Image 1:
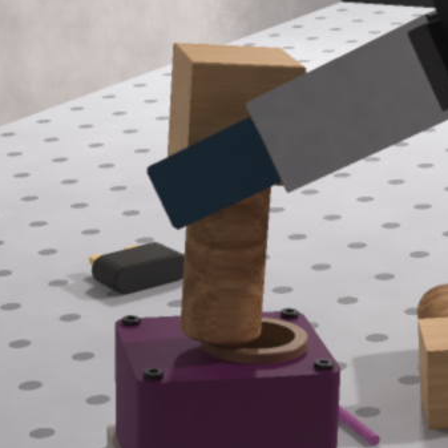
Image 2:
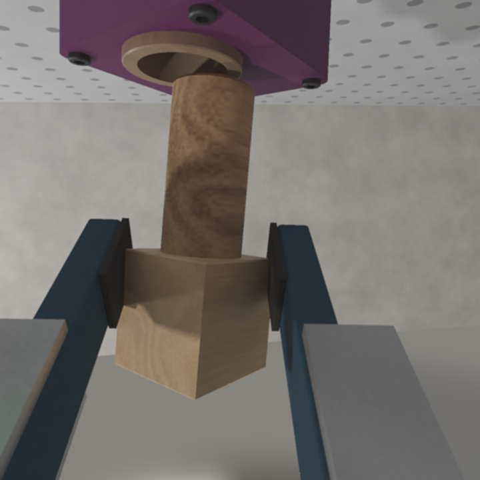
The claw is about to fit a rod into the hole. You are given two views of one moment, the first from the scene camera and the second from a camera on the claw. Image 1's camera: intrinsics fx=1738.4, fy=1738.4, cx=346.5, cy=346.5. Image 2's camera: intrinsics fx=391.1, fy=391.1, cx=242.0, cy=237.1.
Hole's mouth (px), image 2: x=183, y=70

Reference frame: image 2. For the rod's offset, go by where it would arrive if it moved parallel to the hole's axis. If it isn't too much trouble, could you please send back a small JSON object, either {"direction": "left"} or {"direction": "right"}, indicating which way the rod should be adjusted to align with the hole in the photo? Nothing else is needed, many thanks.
{"direction": "left"}

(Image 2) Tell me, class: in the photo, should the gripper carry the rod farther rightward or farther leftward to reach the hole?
It should carry it farther leftward.
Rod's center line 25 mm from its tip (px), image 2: x=208, y=163
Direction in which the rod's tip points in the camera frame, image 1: [-0.08, 0.95, 0.31]
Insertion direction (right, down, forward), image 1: [-0.04, 0.94, 0.35]
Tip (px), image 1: x=220, y=333

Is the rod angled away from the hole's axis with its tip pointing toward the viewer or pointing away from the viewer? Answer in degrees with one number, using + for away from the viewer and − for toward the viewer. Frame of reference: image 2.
1

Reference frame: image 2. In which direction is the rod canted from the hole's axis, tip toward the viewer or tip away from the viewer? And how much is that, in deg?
1° away
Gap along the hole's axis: 2.0 mm
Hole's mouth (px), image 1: x=254, y=334
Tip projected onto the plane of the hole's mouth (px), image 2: x=214, y=80
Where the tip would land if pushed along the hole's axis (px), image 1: x=220, y=338

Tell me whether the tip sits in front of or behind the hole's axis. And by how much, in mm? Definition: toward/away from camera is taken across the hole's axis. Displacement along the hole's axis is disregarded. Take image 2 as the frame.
7.5 mm behind

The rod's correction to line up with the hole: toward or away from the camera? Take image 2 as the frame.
Toward
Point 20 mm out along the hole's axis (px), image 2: x=181, y=136
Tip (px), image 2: x=214, y=86

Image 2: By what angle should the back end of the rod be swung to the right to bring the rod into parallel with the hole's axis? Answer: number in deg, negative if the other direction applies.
3

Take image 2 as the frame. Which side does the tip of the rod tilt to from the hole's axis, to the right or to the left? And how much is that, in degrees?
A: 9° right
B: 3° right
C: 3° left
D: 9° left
B

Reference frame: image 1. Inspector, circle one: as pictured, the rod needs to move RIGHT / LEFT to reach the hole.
Right
